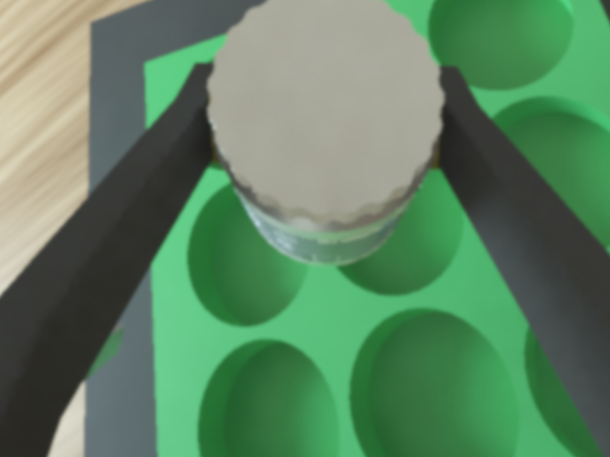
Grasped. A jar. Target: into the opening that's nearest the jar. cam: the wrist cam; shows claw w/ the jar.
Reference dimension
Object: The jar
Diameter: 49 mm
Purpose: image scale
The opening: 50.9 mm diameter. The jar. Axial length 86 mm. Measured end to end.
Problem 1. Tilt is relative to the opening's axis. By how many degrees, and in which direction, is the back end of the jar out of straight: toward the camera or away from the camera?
20°, toward the camera

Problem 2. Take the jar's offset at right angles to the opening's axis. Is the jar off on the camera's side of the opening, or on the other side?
the other side

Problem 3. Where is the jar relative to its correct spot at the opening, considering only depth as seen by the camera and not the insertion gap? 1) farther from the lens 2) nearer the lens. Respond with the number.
1

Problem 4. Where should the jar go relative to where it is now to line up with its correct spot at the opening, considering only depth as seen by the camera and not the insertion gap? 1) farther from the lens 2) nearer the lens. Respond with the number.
2
